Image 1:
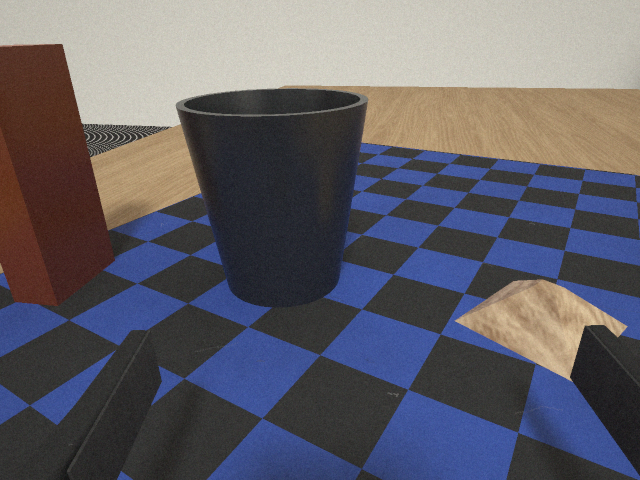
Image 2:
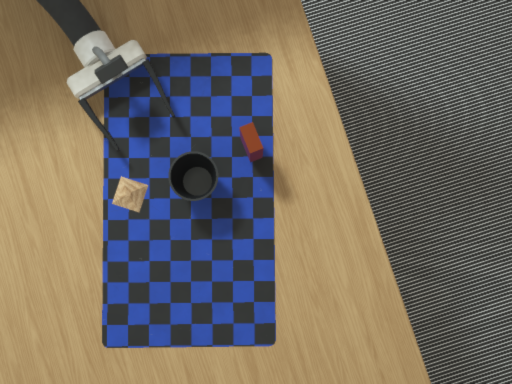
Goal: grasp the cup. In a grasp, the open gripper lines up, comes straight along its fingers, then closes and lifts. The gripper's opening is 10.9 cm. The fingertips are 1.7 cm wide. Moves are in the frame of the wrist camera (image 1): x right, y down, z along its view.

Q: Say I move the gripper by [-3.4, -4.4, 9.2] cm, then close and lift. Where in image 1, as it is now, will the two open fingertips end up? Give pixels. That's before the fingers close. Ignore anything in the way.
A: [156, 210] and [389, 207]

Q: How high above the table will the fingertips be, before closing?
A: 4.4 cm

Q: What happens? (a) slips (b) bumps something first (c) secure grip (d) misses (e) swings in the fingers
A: c
